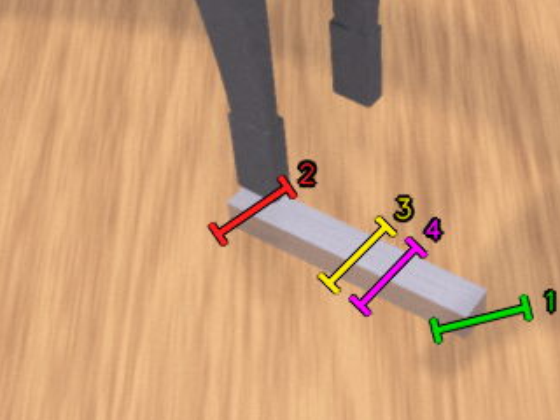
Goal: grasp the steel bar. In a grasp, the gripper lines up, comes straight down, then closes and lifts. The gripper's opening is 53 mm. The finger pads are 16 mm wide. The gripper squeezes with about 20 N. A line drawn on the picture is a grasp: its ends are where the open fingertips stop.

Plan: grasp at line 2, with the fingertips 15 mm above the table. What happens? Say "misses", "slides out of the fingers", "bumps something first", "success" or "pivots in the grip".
pivots in the grip
